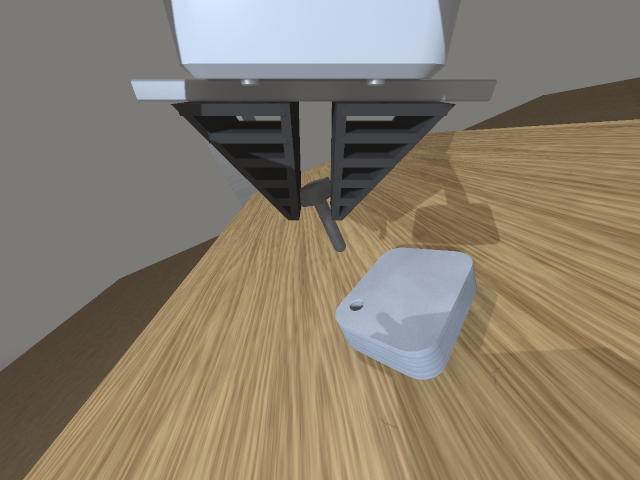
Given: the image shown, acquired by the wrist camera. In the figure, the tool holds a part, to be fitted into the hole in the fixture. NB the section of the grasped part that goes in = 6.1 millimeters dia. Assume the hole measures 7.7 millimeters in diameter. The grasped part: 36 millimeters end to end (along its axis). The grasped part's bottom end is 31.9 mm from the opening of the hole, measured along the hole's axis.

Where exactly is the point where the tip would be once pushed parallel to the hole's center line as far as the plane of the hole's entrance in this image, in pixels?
(361, 298)
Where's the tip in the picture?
(342, 251)
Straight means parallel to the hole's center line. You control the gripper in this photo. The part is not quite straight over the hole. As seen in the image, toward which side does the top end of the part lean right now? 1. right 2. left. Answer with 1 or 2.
2
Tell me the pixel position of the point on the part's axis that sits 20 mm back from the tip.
(326, 215)
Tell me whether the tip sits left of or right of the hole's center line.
Right
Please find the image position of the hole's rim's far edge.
(354, 300)
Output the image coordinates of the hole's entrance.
(356, 305)
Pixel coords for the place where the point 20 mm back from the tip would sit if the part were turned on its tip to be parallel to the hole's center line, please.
(327, 215)
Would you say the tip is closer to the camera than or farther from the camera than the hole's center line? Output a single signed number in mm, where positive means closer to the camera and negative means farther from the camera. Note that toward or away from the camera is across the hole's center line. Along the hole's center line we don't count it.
-3.1
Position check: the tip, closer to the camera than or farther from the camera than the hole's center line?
Farther
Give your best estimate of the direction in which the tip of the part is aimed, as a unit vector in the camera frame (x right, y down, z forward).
[0.40, 0.83, 0.38]
